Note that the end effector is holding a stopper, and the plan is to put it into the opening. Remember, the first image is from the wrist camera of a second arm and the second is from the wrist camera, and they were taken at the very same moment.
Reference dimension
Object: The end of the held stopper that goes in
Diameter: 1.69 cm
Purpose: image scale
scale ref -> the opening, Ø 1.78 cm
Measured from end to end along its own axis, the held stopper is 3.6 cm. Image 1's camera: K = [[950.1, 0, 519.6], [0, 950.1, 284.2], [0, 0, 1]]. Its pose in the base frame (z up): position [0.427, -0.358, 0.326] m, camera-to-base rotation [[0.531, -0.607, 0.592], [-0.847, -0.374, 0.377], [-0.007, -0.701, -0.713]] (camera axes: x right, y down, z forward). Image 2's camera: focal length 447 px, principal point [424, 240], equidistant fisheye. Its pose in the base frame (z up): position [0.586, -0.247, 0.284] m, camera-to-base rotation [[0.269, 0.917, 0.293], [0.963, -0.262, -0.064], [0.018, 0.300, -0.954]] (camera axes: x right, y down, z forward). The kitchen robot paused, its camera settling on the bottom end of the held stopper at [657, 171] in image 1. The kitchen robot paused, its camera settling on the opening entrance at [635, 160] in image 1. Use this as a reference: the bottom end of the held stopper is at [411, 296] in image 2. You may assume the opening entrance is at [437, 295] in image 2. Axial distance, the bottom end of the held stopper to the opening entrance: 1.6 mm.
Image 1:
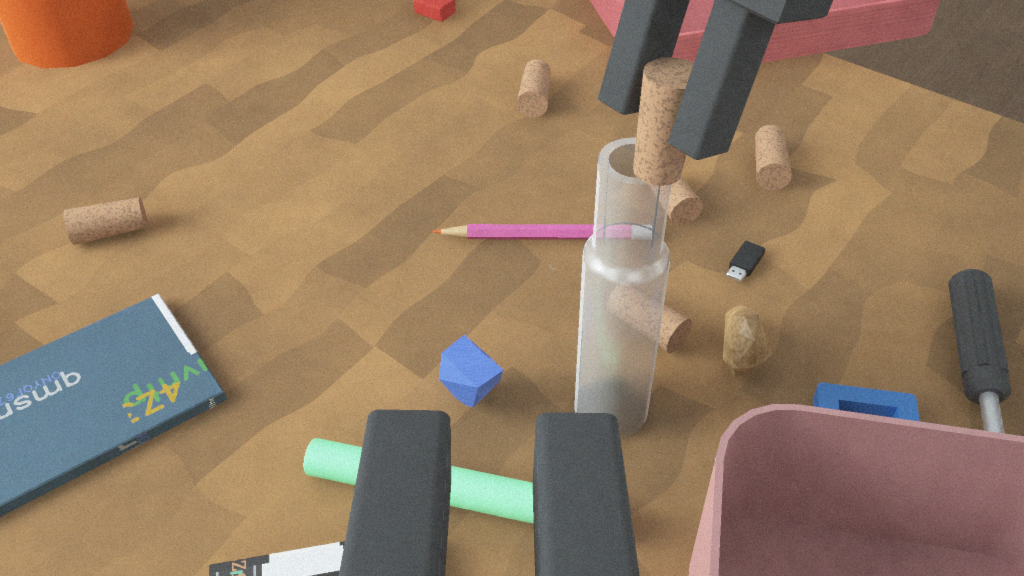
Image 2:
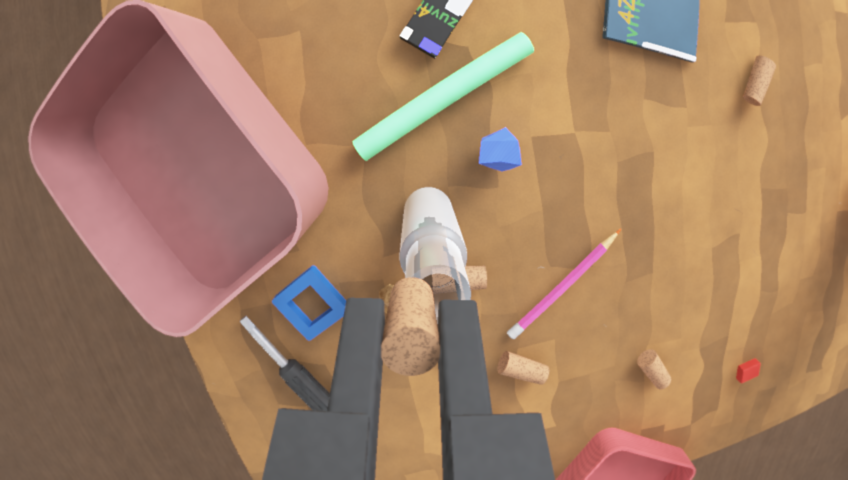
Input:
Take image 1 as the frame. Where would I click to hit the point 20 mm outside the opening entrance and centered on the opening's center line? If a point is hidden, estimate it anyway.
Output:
[641, 109]

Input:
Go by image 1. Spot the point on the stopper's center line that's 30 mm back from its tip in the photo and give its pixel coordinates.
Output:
[671, 89]

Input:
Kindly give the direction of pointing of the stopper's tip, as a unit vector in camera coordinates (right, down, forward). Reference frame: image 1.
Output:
[-0.04, 0.73, 0.68]

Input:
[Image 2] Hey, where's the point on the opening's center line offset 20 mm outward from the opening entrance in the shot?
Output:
[440, 320]

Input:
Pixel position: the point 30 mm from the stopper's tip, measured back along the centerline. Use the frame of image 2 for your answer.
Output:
[410, 341]

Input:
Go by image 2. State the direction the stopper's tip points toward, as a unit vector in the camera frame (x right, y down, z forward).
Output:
[-0.02, -0.36, 0.93]

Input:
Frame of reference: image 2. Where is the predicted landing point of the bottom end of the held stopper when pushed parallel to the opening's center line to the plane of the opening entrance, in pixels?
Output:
[411, 294]

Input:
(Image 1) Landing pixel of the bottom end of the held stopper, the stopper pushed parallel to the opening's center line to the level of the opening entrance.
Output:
[656, 175]

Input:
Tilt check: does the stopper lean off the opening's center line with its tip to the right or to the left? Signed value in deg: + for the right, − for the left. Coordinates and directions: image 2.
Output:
0.3

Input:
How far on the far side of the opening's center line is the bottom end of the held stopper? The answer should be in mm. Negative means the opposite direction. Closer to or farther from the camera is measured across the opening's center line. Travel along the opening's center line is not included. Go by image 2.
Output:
-1.0

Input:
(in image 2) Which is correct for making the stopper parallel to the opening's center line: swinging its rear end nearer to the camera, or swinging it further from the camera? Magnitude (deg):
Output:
Nearer, 3.4°

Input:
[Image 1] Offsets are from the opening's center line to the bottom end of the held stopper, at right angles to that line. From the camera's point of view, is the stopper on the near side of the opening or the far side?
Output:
The near side.

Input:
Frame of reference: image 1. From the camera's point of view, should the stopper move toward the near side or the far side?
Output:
Toward the far side.
